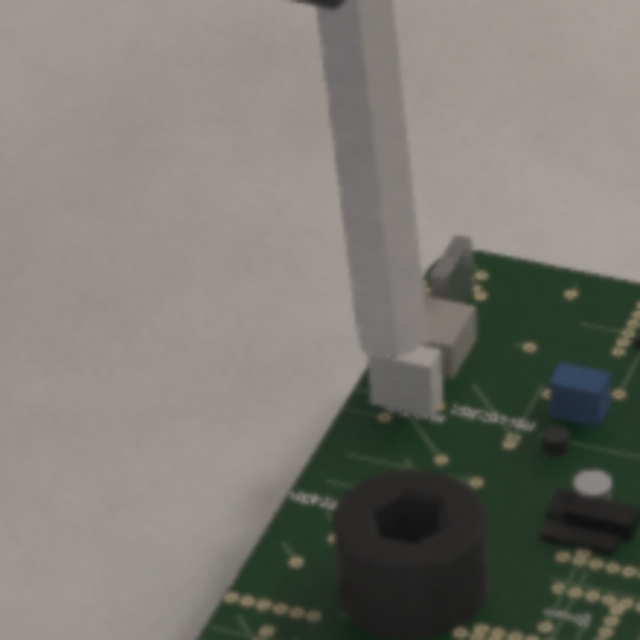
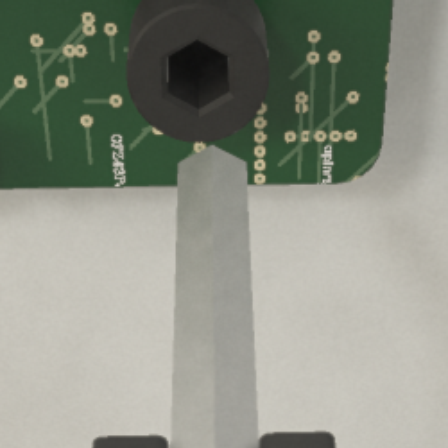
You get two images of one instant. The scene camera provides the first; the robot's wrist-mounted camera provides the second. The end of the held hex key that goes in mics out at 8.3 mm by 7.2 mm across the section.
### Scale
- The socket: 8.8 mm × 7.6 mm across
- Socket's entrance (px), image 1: [408, 515]
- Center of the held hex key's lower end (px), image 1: [392, 339]
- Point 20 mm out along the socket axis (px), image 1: [400, 372]
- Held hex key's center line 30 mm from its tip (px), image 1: [363, 87]
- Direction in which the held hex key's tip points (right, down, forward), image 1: [0.03, 0.67, 0.74]
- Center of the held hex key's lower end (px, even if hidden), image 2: [212, 177]
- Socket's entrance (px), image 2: [198, 77]
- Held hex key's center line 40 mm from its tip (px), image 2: [214, 424]
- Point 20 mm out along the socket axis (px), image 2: [198, 154]
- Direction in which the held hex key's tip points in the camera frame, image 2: [-0.02, -0.71, 0.70]
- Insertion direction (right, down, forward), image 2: [-0.02, -0.68, 0.74]
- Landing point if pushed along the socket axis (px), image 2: [210, 76]
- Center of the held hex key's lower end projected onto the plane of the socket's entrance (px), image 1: [404, 524]
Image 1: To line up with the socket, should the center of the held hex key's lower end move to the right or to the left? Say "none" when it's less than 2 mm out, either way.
none
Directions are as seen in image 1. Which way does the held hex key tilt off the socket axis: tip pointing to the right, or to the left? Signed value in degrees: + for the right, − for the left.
2.6
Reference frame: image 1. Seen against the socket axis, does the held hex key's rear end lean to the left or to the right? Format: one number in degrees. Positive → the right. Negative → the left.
-2.6
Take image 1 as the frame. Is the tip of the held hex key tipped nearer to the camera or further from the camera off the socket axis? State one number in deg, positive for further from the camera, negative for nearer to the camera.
-1.4
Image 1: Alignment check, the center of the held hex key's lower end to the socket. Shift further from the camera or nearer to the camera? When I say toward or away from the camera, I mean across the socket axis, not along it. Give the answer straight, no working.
Further
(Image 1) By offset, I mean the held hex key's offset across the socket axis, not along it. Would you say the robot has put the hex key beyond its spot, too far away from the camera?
No
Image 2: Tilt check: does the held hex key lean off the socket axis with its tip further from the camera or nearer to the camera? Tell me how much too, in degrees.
Nearer, 2.9°
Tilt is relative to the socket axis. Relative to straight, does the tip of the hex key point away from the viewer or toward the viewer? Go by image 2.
toward
